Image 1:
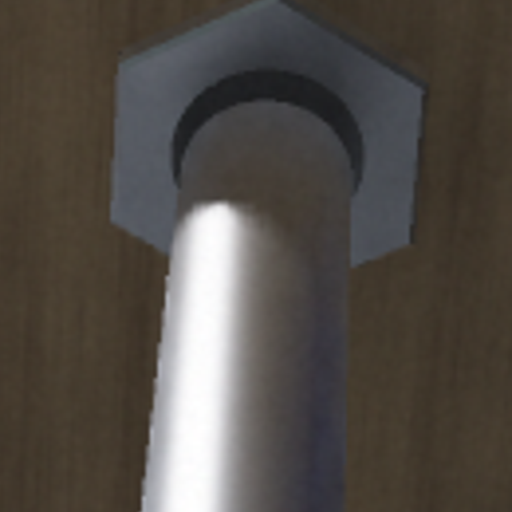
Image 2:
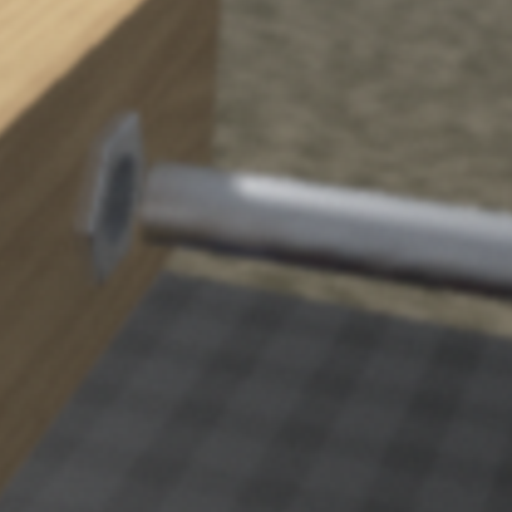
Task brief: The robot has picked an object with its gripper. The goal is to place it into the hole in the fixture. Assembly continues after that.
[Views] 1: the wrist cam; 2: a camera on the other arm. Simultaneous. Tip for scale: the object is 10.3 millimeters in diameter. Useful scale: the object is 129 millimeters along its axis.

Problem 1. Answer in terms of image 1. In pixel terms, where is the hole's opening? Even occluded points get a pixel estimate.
(267, 157)
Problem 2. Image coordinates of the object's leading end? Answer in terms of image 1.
(266, 178)
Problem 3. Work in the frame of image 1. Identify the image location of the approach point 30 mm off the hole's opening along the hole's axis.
(250, 403)
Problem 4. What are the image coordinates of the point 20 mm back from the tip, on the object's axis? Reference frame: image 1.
(254, 340)
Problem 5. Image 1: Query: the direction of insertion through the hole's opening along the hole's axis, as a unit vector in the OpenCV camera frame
[0.09, -0.47, 0.88]
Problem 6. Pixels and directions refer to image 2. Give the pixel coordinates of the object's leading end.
(153, 201)
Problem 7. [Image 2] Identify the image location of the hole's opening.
(120, 198)
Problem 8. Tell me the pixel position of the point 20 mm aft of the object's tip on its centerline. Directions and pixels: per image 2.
(310, 227)
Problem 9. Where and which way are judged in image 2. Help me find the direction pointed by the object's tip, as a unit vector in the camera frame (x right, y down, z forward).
[-0.98, -0.13, 0.16]
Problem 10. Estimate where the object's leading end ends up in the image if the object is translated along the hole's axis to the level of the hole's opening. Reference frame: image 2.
(121, 196)
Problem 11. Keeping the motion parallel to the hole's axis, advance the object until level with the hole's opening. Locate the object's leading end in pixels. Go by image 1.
(268, 148)
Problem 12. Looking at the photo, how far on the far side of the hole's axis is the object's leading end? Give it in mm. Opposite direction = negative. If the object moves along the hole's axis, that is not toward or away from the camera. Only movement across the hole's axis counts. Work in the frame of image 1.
-0.6
